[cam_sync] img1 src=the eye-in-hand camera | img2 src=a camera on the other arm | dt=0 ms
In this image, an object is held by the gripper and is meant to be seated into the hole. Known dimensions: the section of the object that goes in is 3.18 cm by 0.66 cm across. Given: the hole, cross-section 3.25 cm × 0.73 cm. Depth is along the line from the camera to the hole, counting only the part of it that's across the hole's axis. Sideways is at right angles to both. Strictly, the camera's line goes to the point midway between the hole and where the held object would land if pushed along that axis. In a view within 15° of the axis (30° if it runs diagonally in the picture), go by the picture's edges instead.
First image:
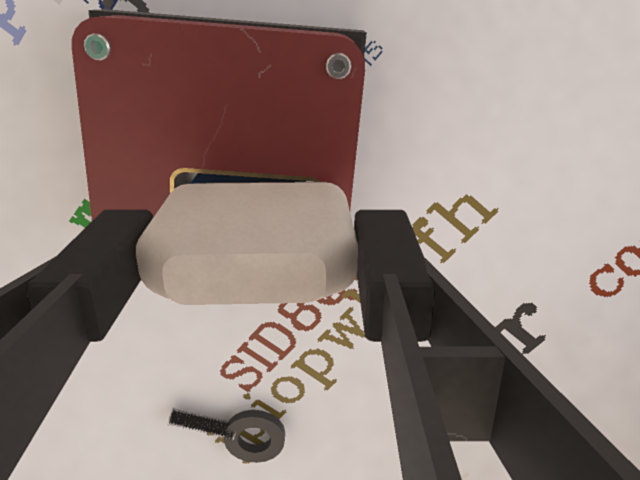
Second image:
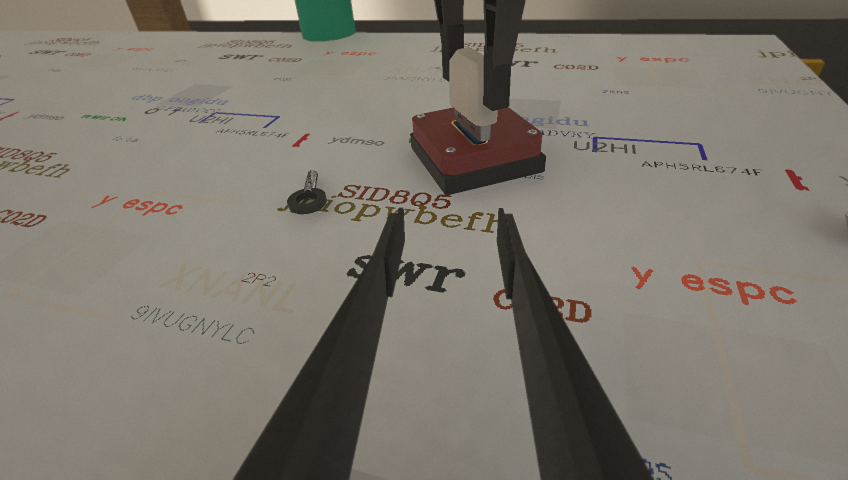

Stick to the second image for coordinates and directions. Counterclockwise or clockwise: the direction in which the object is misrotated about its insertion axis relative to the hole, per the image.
counterclockwise
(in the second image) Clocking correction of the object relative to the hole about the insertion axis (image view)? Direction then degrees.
CW 4 deg
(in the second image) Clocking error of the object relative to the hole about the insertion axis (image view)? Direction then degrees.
CCW 4 deg
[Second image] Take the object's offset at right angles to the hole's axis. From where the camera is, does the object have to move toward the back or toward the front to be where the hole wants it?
back
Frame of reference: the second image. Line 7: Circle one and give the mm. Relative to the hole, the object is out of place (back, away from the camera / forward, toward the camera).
Forward, toward the camera, 3.0 mm
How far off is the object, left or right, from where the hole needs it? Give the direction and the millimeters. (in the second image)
1.6 mm right
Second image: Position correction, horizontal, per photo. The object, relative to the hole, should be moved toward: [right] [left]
Left
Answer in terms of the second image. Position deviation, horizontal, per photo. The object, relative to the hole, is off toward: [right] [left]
Right
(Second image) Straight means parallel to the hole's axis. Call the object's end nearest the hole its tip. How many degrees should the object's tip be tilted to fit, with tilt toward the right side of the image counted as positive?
2°
